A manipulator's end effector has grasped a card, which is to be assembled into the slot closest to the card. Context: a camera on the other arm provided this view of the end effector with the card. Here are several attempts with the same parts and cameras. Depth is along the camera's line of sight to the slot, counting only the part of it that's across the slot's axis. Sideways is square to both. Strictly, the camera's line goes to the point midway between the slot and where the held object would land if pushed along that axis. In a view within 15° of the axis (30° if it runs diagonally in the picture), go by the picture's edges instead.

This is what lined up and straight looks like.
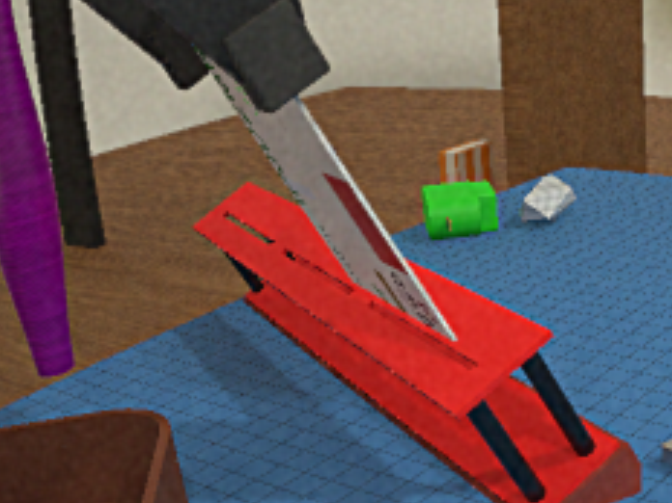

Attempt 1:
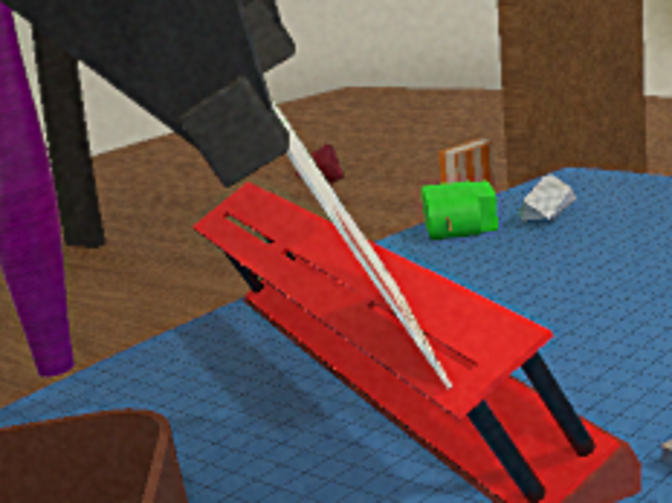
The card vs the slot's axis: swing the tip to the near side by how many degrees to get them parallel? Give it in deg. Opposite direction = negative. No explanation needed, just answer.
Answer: 0
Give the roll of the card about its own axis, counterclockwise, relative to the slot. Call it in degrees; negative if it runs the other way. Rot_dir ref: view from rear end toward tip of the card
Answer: -15
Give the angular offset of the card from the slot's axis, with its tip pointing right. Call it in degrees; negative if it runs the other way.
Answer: 0
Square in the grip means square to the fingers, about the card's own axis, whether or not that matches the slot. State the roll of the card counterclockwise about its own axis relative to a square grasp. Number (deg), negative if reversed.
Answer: 9
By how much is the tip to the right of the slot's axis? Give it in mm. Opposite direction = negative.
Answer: 0.6
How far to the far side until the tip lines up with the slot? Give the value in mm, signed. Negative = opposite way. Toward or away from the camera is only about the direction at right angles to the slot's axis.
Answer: 2.4
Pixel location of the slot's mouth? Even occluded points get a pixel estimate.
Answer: (416, 331)

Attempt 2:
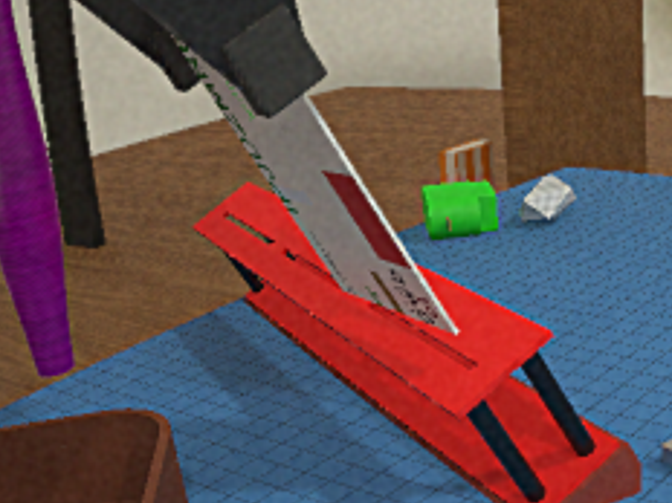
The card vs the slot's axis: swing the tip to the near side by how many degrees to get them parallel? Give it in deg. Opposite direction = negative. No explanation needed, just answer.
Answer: -1
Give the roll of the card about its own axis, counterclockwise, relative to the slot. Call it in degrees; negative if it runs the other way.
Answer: 5
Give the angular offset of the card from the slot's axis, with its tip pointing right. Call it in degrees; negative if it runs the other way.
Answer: 0
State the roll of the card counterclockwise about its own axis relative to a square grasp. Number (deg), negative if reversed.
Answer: 5
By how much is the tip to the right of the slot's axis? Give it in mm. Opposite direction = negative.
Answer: -1.1
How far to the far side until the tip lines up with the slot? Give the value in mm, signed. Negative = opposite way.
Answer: -3.3
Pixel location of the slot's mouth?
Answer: (416, 331)

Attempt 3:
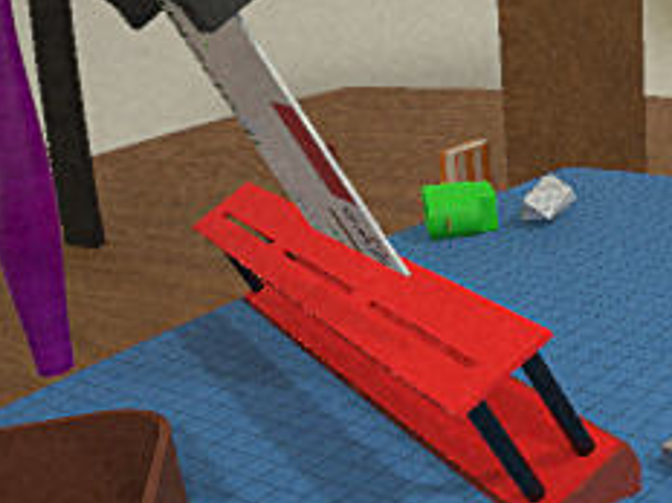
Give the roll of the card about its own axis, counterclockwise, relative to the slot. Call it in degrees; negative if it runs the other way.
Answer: 0
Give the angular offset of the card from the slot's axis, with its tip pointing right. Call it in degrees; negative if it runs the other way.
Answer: 0
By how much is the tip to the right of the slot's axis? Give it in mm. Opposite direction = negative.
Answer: -0.6
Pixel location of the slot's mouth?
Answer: (416, 331)

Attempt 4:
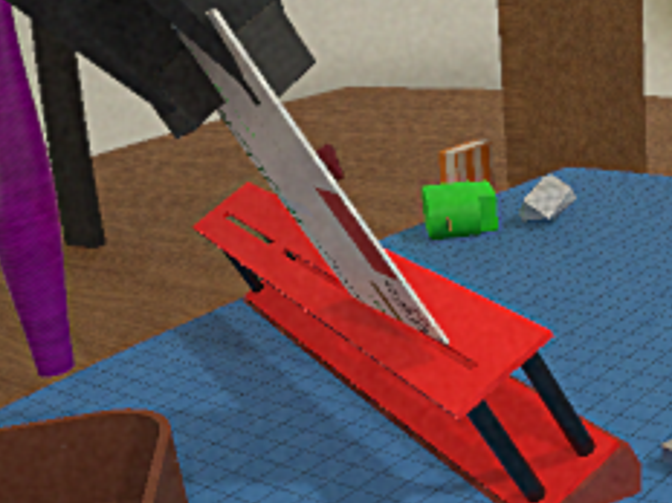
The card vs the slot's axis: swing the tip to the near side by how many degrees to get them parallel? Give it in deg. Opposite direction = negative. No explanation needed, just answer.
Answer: -2
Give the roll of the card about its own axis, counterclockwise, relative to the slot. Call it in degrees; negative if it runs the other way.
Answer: 1
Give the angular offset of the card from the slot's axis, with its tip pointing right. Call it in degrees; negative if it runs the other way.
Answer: 2
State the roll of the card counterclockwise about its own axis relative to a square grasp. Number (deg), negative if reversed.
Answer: -24
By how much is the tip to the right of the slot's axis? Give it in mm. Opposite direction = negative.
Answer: -1.9
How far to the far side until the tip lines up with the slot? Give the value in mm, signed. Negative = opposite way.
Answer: -8.8
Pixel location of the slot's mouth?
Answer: (416, 331)

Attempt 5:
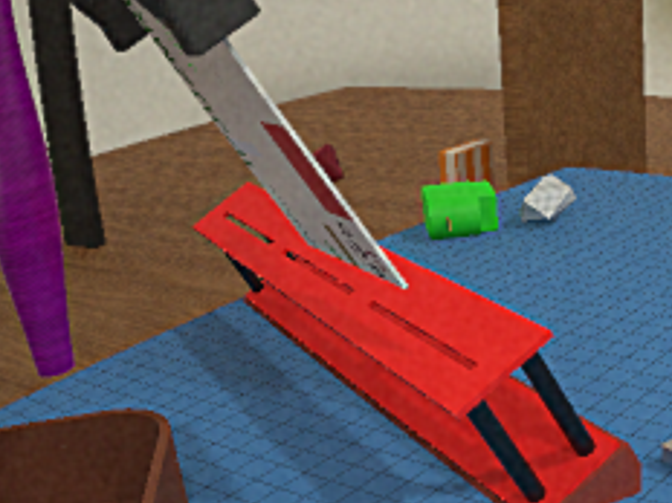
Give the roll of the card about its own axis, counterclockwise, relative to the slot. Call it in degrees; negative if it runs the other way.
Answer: 2
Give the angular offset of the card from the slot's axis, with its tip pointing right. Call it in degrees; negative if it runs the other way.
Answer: 3
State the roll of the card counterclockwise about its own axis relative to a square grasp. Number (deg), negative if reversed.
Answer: 0
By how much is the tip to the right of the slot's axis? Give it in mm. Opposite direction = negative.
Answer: -3.0
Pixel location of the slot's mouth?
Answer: (416, 331)

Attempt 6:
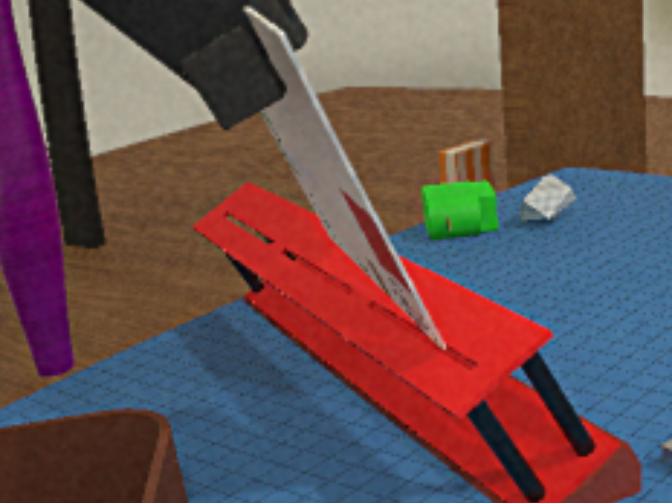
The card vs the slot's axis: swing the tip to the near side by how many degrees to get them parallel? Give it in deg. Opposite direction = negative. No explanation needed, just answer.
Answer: 17
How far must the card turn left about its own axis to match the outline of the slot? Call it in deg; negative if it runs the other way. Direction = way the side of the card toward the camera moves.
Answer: -4
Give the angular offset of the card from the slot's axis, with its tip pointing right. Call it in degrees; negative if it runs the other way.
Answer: -4
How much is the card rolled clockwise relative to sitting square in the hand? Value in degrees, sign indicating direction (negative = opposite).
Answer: -29
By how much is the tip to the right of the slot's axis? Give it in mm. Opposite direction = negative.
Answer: -0.6
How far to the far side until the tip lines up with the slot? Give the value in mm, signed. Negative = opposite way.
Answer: -10.1
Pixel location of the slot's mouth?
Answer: (416, 331)

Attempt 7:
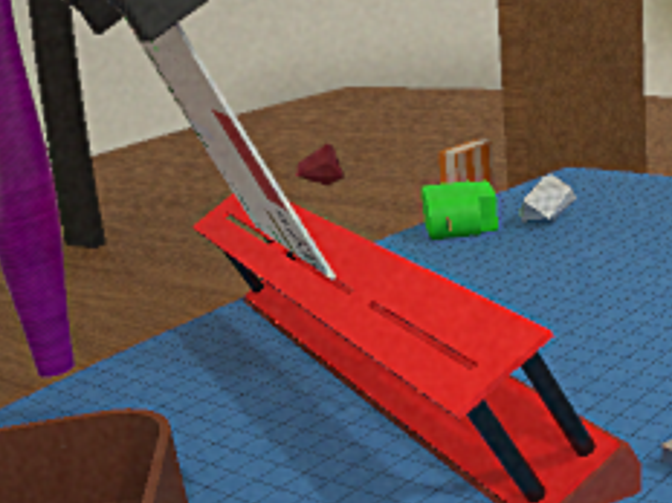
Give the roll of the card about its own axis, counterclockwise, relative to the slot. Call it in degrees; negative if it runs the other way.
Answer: -1
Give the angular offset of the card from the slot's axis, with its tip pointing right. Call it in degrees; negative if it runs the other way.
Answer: -2
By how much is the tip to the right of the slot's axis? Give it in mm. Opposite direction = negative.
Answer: -12.6
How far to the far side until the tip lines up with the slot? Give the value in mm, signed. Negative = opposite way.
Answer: -16.4
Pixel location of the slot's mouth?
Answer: (416, 331)
